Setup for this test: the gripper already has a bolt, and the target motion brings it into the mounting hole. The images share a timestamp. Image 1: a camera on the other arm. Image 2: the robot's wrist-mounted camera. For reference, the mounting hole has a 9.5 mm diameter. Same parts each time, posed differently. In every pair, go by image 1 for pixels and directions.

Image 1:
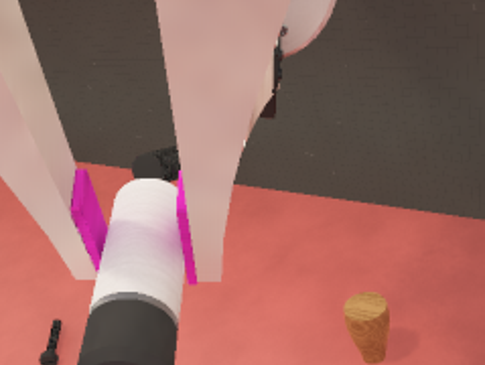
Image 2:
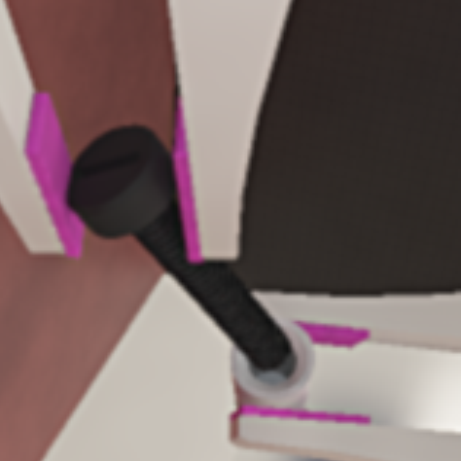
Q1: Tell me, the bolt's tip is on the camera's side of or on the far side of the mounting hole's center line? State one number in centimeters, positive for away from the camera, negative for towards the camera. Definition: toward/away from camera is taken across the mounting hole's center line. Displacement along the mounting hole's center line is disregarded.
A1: +0.1

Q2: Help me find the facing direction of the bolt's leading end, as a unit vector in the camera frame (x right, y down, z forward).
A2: [-0.30, 0.37, -0.88]

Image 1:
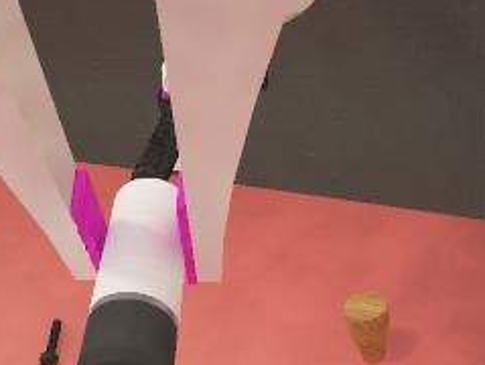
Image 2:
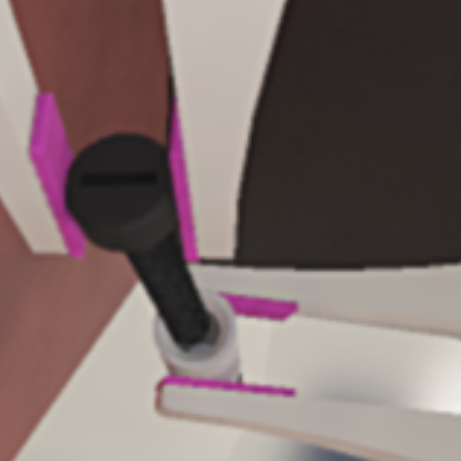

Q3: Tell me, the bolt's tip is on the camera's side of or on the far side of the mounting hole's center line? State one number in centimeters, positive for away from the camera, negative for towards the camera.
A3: +0.1

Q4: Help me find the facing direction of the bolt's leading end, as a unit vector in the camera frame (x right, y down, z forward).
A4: [-0.14, 0.69, -0.71]

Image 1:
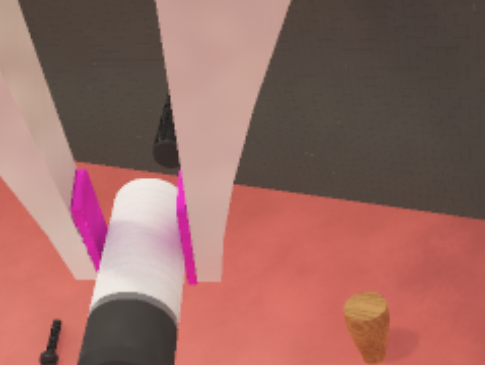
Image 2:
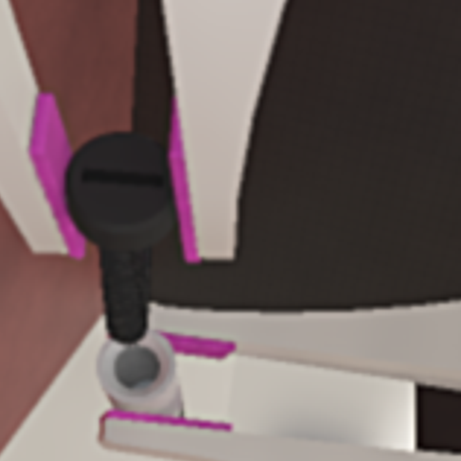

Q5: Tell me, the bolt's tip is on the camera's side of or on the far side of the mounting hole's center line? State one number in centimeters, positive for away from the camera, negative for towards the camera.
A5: 0.0

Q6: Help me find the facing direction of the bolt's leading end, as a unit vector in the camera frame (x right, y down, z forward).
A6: [-0.10, 0.82, -0.57]

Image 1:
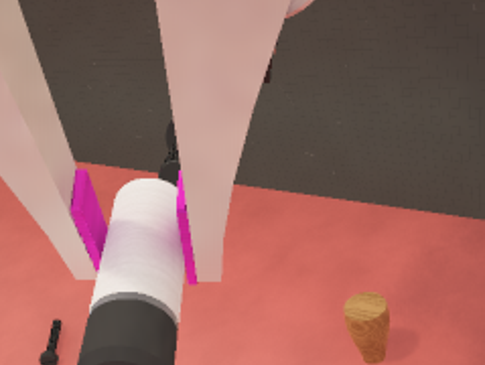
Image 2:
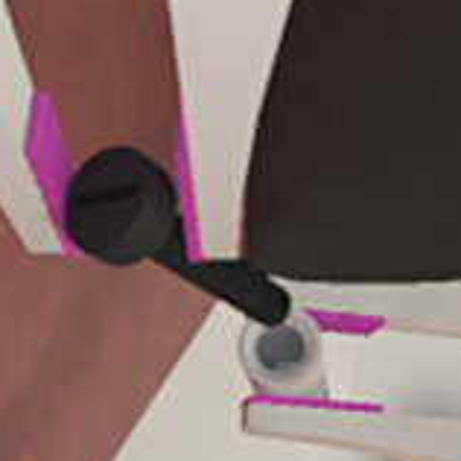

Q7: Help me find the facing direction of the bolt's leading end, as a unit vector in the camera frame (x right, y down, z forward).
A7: [-0.03, 0.49, -0.87]

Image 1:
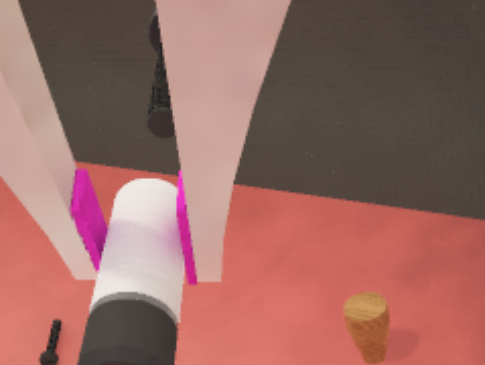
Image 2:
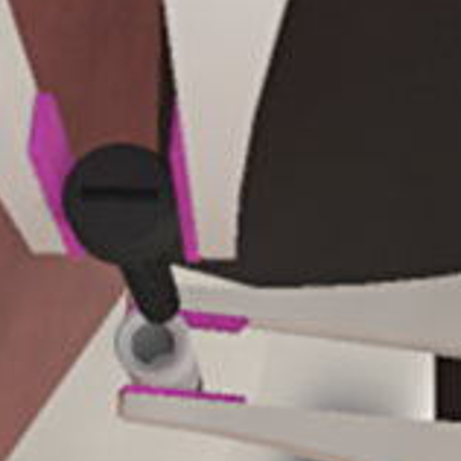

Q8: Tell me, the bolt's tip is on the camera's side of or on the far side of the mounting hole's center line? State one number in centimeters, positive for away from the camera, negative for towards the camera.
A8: -0.4

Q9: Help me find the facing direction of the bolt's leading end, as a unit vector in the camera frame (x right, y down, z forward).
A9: [-0.01, 0.77, -0.63]

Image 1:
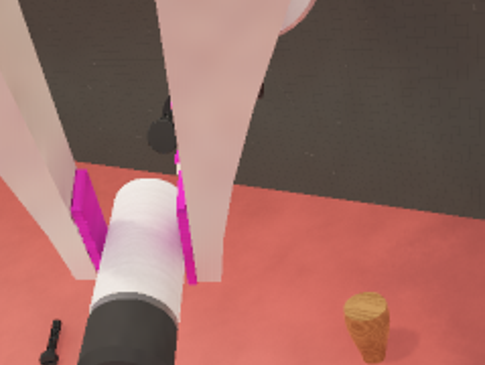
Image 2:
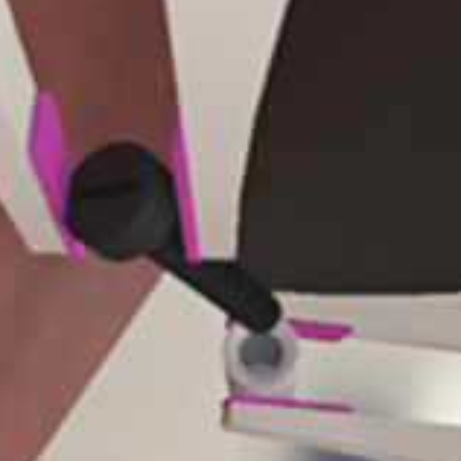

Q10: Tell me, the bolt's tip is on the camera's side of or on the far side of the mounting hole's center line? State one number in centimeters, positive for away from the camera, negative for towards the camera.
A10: 0.0

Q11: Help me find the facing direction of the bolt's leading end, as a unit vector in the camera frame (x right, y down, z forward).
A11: [-0.07, 0.44, -0.89]
